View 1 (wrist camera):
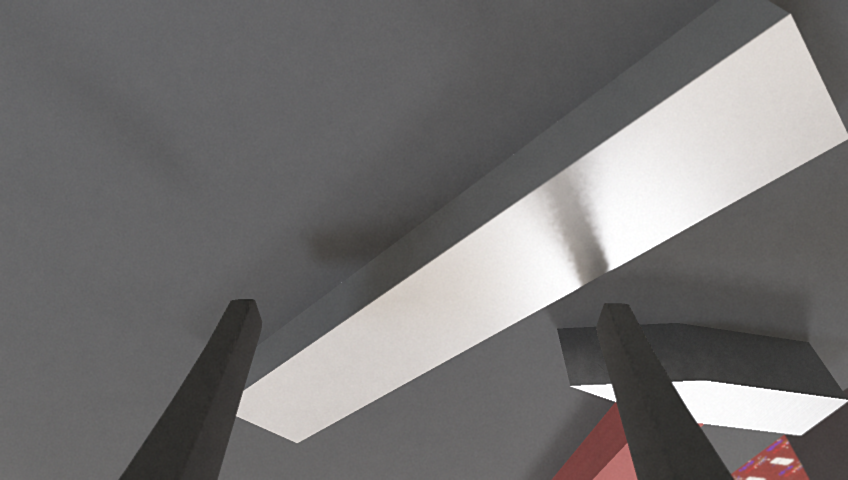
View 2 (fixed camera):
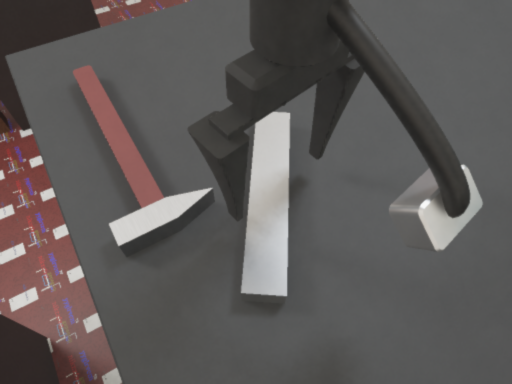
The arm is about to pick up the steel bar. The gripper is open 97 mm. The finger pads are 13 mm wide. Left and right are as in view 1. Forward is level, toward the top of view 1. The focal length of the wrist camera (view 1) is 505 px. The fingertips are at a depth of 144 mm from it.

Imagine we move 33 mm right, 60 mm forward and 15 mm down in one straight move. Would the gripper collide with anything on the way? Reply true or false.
true
